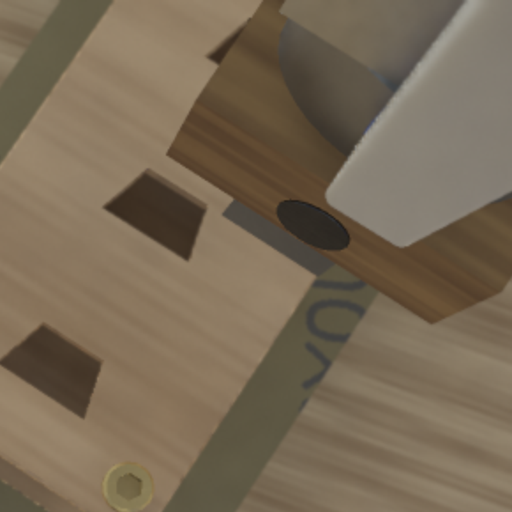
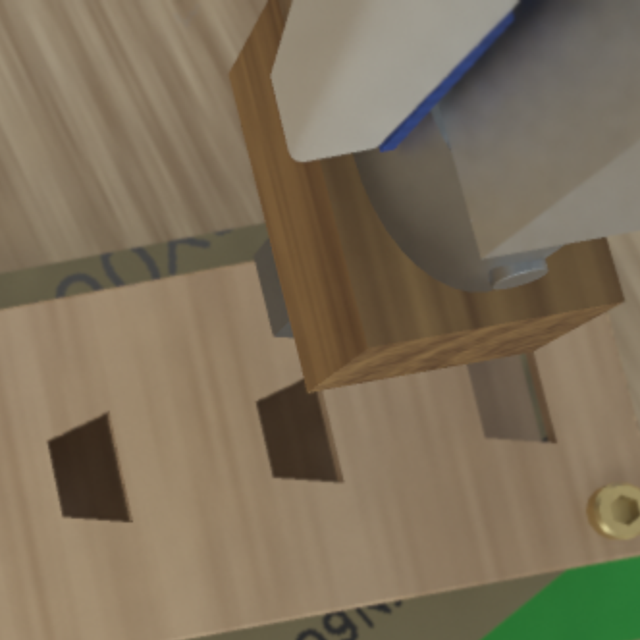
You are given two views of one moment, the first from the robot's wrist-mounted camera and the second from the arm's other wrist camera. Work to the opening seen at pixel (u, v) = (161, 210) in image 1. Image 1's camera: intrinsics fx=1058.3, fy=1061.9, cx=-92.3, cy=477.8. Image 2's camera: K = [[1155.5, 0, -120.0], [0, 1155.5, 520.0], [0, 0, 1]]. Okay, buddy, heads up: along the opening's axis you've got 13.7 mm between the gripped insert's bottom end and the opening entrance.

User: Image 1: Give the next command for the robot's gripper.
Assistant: Tilt the gripped insert's tail end 3° up in the image, pivoting on its tip. Shift the gripped insert 12.1 mm left and 6.6 mm up in the image. Then push it straight in.
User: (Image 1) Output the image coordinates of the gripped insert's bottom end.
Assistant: [286, 220]
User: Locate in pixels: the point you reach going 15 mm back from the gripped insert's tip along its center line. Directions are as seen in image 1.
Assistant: [330, 176]
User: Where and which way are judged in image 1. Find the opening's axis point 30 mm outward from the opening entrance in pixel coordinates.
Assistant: [216, 107]
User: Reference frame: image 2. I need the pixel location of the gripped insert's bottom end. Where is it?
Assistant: [296, 291]
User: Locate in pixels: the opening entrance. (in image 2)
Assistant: [297, 432]
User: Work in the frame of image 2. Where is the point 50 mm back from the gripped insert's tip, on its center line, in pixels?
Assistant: [553, 32]
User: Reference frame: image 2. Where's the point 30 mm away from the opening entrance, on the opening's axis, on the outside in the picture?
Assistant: [397, 372]
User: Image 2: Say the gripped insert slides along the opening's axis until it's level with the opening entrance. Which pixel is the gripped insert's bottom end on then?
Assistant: [261, 326]
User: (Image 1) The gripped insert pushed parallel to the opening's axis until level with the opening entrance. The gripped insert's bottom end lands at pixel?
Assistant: [254, 256]
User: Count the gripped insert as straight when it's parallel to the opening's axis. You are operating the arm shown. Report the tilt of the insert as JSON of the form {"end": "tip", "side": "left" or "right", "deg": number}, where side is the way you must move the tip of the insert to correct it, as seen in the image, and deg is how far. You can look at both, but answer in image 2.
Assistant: {"end": "tip", "side": "right", "deg": 2}
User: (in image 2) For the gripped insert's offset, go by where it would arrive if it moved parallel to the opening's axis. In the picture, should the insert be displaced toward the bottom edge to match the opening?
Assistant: Yes
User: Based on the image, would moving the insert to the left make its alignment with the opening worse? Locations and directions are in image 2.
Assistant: Yes
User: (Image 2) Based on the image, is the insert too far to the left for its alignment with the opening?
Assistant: Yes
